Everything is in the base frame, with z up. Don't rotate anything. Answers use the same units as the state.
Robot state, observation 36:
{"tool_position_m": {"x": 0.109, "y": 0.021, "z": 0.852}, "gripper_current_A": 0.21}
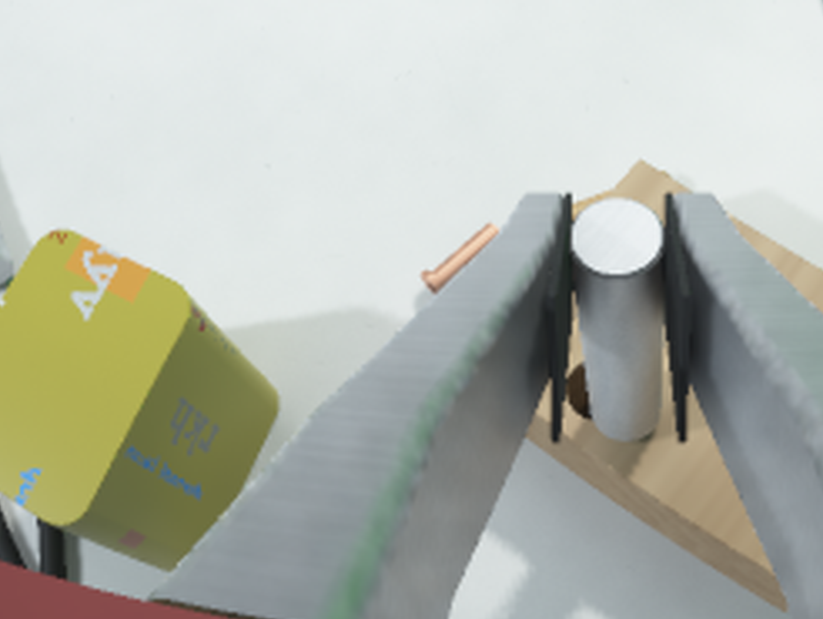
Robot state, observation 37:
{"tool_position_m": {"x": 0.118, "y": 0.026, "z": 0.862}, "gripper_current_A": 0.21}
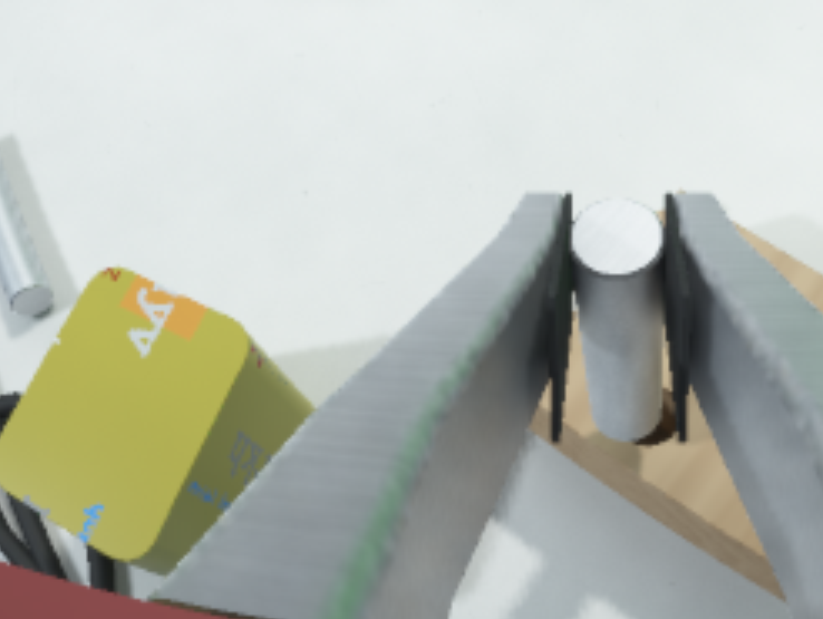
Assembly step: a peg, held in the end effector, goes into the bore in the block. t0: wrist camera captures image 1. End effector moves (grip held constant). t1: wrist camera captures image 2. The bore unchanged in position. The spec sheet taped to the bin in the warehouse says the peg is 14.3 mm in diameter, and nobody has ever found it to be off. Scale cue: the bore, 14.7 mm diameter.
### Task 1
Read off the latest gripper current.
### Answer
0.21 A

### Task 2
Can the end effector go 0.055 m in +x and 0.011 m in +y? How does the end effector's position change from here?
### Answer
{"x": 0.055, "y": 0.011, "z": 0.000}

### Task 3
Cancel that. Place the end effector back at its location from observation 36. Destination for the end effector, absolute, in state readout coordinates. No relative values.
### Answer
{"x": 0.109, "y": 0.021, "z": 0.852}
